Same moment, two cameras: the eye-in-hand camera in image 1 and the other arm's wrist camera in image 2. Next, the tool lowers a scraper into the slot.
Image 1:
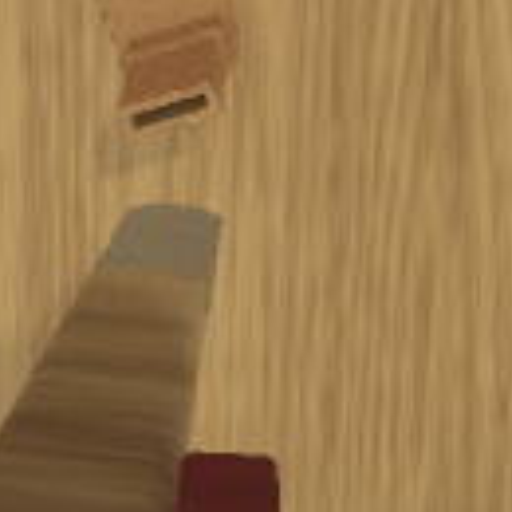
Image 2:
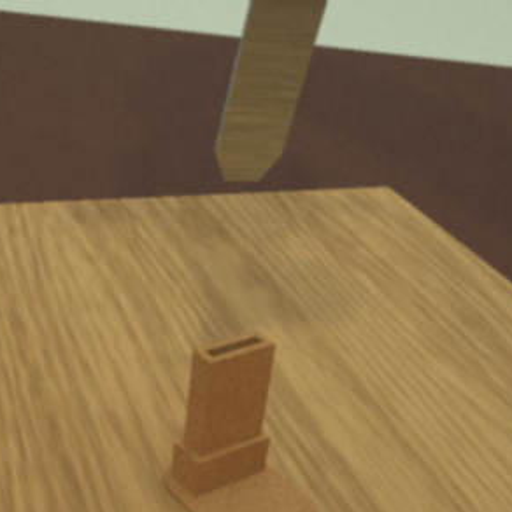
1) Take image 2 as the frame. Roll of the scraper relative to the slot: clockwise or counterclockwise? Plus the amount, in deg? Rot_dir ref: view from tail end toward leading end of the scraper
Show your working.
Across its leading end, its midline runs from [224, 179] to [257, 180]
Matched to the slot, that would run from [226, 183] to [254, 176]
So it's rolled about 22° clockwise
Final answer: clockwise, 22 deg
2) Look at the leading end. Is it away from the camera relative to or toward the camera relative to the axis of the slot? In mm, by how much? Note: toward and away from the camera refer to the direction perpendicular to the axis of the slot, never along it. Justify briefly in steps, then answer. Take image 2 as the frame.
Image 2: leading end at [240, 179], slot at [235, 345]
Image 1: leading end at [178, 207], slot at [169, 111]
Let g be the gap along the axis, d the offset away from image 2's camera, and s the offset to the right in image 2
s ≈ -4.1 mm
In image 2 it looks 41.6 mm out along the axis: 0.87 g + 0.49 d = 41.6
In image 1 it looks 16.5 mm out along the axis: 0.39 g + 0.9 d - 0.22 s = 16.5
Solving: g = 50.3 mm, d = -4.5 mm
Final answer: toward, 4.5 mm
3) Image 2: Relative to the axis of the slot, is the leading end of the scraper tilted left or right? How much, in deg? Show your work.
Leading end at [240, 179]
30 mm back along its center line: [270, 69]
If it were straight, that would be at [256, 56]
The difference has a component of 15.9 px right
At about 4.35 px/mm, that's 15.9 / 4.35 = 3.7 mm
Its tail end leans asin(3.7 / 30) = 7° that way, so its leading end points left
Final answer: left, 7 deg
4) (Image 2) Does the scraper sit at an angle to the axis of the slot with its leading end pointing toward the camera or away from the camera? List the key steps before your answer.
If it were straight, the scraper would be seen about 70° from end-on
It's seen about 57° from end-on
Its tail end leans 70 - 57 = 13° toward the camera, so its leading end points away from the camera
Final answer: away
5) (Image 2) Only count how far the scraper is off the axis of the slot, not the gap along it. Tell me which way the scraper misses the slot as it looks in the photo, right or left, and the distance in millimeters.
Left, 4.1 millimeters
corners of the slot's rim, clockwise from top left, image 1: [129, 116], [204, 93], [208, 107], [134, 129]
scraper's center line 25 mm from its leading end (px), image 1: [166, 242]
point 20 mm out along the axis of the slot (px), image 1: [162, 148]
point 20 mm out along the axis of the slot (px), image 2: [243, 282]
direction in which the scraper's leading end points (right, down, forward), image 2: [-0.13, 0.65, 0.75]
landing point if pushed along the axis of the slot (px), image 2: [219, 350]
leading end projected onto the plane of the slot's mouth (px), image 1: [192, 103]
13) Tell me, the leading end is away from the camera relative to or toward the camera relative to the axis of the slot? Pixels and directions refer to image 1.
toward
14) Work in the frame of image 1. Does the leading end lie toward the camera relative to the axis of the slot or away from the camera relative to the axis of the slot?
toward
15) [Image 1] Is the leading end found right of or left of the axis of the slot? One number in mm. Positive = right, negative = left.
+5.1
